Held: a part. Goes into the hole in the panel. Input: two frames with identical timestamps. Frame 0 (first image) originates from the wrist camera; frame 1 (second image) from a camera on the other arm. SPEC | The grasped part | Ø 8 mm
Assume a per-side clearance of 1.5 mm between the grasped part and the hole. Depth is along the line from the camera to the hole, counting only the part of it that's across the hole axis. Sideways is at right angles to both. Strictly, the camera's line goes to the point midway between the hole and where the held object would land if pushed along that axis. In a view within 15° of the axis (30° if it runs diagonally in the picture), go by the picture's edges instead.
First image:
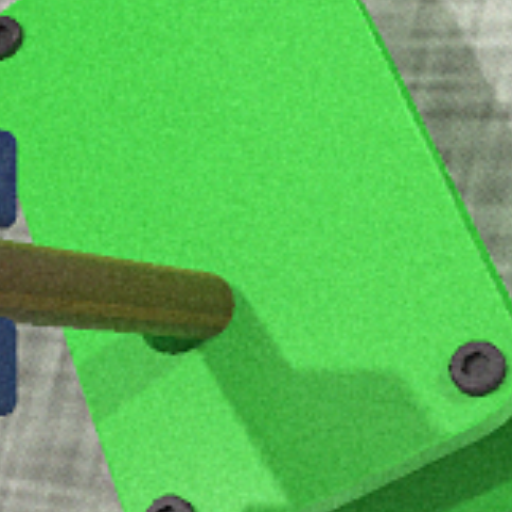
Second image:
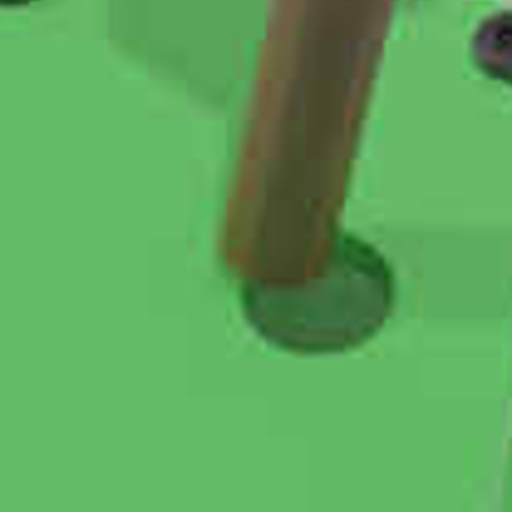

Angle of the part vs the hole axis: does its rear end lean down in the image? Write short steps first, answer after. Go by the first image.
Tip at (204, 305)
30 mm back along its center line: (76, 290)
If it were straight, that would be at (94, 198)
The difference has a component of 78.9 px down in the image
At about 9.59 px/mm, that's 78.9 / 9.59 = 8.2 mm
Its rear end leans asin(8.2 / 30) = 16° that way, so its tip points up in the image
=> yes
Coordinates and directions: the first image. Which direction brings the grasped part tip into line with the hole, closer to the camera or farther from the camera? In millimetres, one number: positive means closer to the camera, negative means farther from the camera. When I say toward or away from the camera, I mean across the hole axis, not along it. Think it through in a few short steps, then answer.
The first image: tip at (204, 305), hole at (179, 311)
The second image: tip at (274, 252), hole at (319, 291)
Let g be the gap along the axis, d the offset away from the first image's camera, and s the offset downward in the first image
s ≈ -2.7 mm
In the first image it looks -1.7 mm out along the axis: 0.54 g + 0.84 d + 0.01 s = -1.7
In the second image it looks 3.1 mm out along the axis: 0.59 g - 0.81 d + 0.06 s = 3.1
Solving: g = 1.5 mm, d = -2.9 mm
=> -2.9
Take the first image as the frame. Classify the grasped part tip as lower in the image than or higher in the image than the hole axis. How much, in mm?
higher, 2.7 mm
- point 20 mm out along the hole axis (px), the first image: (108, 245)
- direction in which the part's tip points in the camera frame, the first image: [0.47, 0.00, 0.88]
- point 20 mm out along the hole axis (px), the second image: (301, 109)
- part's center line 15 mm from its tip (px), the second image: (313, 85)
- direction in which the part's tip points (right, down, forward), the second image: [-0.29, 0.71, 0.64]
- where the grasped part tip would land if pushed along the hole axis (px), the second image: (275, 264)
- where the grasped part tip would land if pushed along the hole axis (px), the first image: (209, 310)
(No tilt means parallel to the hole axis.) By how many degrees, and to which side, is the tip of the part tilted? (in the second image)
15° to the left
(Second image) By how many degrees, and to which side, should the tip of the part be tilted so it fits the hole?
15° to the right
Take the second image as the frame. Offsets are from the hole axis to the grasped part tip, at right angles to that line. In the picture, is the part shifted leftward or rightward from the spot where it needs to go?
It's shifted leftward.
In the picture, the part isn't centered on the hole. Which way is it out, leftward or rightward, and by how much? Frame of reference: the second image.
Leftward, 2.8 mm
